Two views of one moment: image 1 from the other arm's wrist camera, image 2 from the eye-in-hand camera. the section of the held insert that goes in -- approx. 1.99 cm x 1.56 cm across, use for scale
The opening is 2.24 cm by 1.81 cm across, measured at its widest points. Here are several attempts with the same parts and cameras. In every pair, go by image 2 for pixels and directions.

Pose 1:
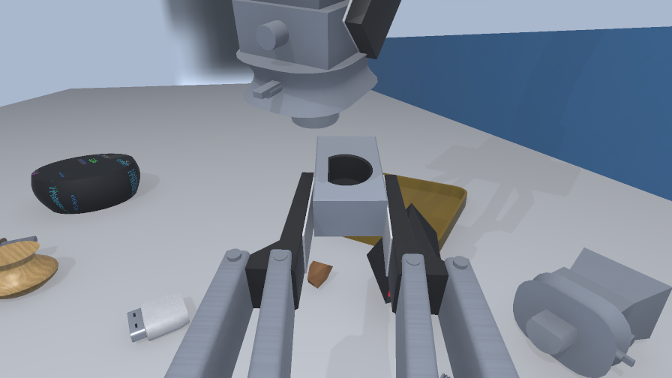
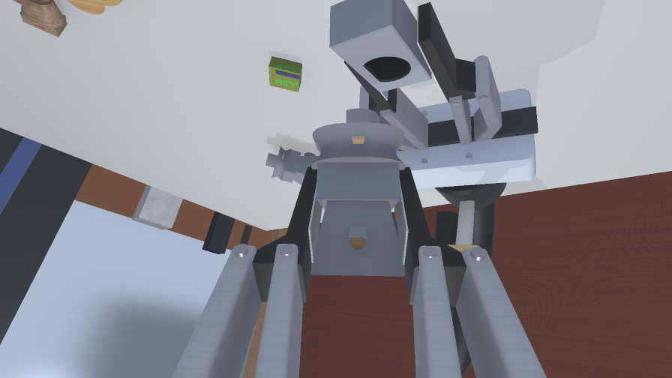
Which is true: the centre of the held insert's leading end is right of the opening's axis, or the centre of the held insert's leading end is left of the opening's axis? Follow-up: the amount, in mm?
13.3 mm left
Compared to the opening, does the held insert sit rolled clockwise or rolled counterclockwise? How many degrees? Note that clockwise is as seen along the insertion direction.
29.4° clockwise
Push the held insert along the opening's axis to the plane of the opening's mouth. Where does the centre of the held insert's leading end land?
[358, 73]
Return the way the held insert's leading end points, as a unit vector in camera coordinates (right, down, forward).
[0.01, -0.98, 0.18]

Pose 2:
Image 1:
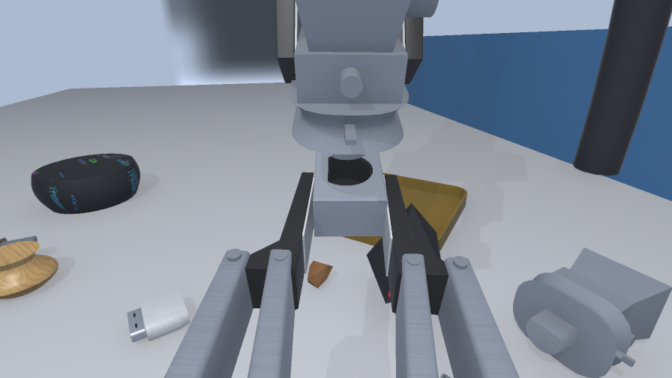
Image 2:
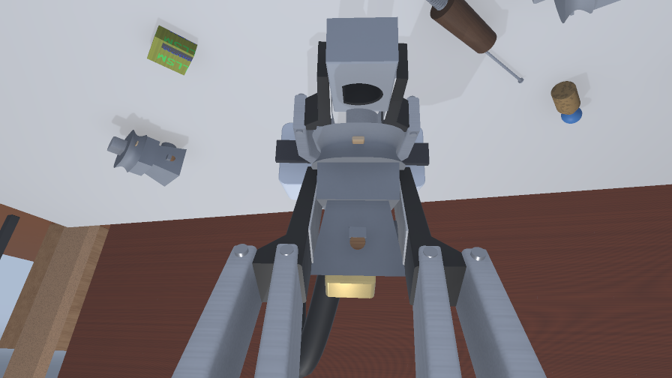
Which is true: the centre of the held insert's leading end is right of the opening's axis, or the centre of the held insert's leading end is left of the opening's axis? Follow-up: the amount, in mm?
0.0 mm
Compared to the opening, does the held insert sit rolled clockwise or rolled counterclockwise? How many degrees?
0.0°
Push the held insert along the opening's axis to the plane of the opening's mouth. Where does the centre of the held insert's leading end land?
[358, 95]
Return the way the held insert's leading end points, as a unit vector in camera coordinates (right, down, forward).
[0.01, -0.98, 0.18]

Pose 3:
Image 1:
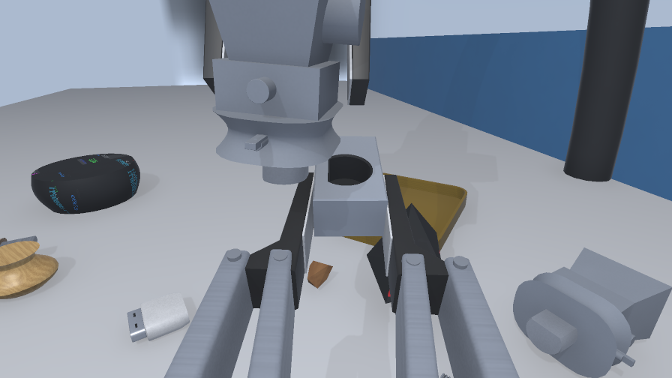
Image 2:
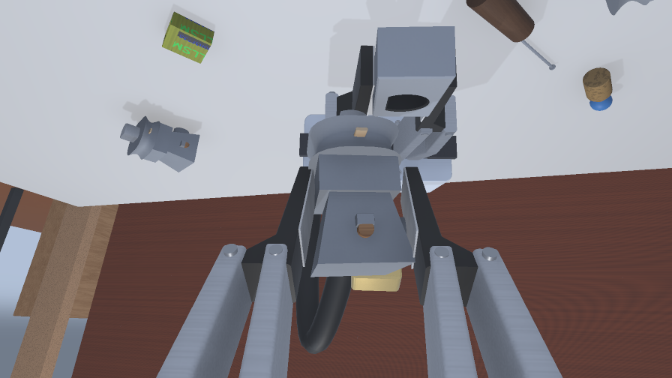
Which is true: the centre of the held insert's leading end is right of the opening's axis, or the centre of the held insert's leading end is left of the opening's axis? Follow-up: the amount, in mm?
25.9 mm left
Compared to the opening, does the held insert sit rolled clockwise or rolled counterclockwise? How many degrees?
10.9° clockwise
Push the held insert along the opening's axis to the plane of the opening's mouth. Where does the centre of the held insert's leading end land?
[349, 111]
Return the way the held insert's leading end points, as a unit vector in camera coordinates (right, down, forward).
[-0.04, -0.94, 0.34]

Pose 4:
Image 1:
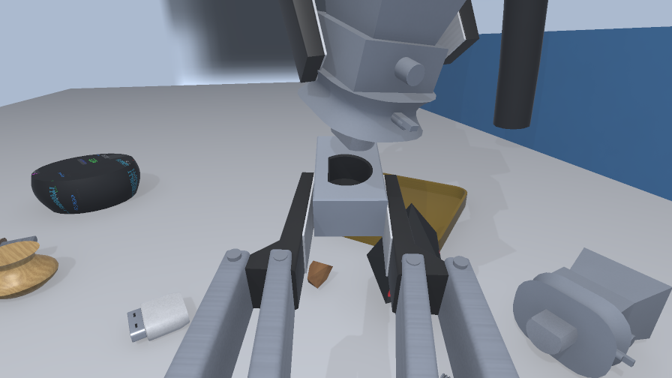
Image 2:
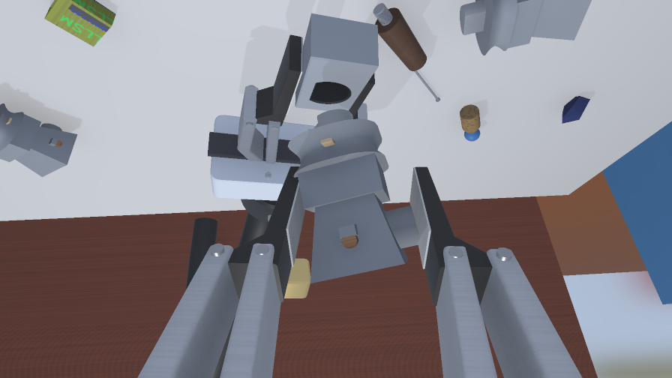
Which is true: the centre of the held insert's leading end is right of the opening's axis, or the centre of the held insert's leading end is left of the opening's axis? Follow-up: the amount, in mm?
2.4 mm right
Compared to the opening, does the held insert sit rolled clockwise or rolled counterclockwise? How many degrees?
27.3° counterclockwise
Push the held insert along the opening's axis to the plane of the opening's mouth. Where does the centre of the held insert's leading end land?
[332, 92]
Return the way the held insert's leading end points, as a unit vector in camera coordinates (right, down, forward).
[-0.21, -0.96, 0.20]
